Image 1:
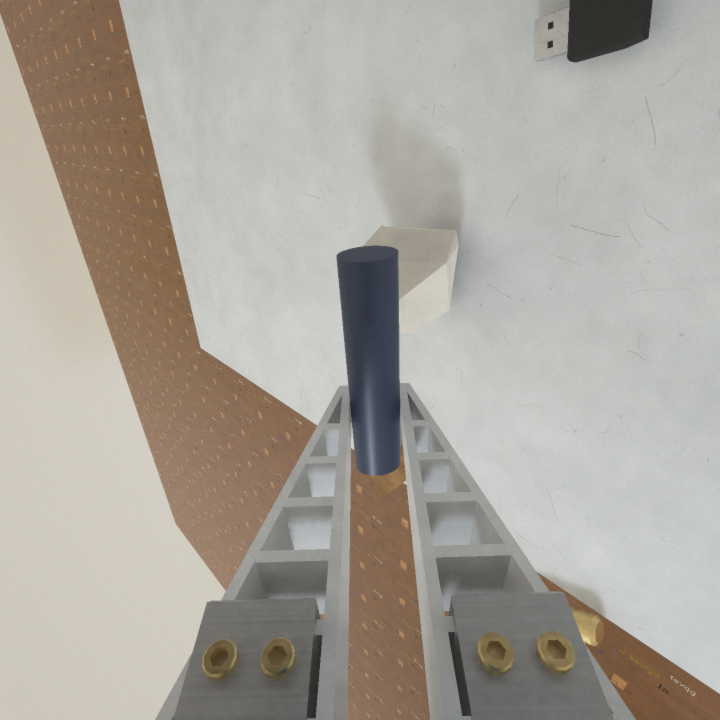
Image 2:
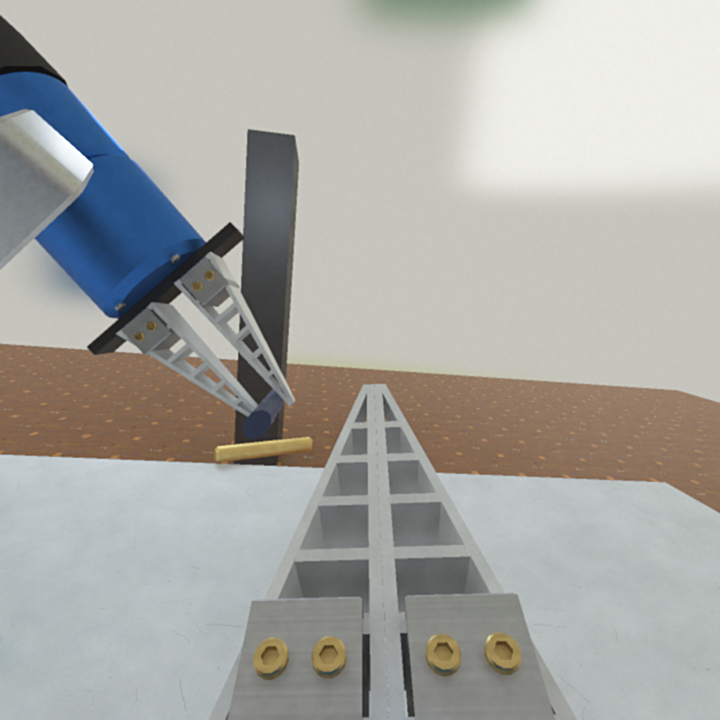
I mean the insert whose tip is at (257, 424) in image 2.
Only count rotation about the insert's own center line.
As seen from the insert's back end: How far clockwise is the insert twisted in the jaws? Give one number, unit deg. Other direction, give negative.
8
